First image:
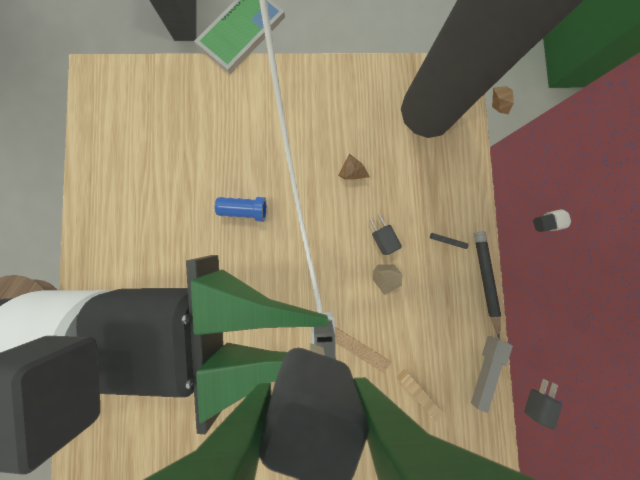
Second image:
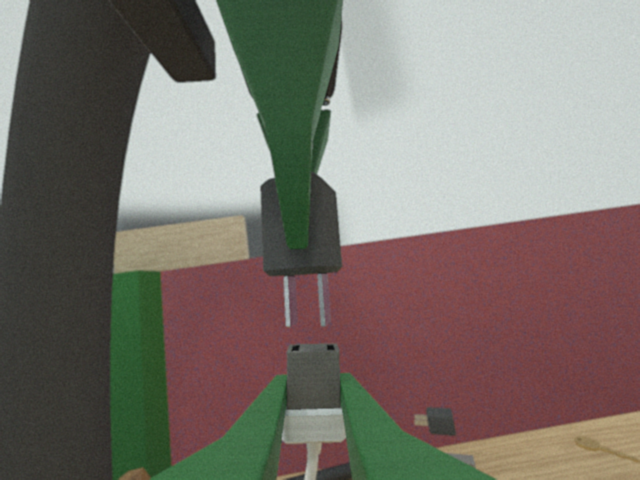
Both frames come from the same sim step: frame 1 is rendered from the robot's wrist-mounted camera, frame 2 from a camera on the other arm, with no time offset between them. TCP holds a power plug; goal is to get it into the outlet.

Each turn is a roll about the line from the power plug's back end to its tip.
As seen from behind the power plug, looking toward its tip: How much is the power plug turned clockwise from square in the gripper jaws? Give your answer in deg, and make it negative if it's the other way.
22
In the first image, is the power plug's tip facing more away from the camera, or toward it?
away
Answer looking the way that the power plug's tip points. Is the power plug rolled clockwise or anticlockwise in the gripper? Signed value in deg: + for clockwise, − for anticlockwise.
22
